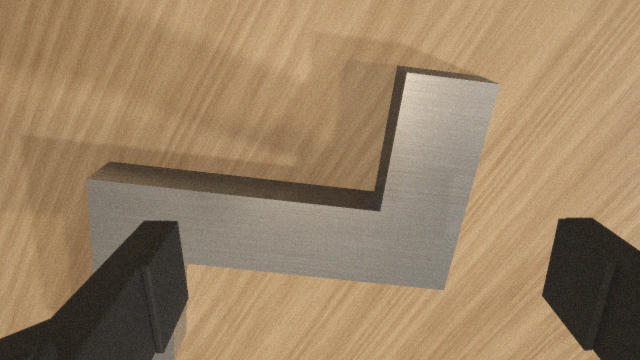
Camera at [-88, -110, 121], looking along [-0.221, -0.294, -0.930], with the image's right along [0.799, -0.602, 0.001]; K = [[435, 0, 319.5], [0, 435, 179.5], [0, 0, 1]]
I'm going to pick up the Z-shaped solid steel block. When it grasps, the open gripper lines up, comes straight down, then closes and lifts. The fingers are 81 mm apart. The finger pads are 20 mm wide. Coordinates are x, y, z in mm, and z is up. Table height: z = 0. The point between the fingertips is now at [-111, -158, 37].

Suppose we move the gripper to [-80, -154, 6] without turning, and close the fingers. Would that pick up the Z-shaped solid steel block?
Yes.
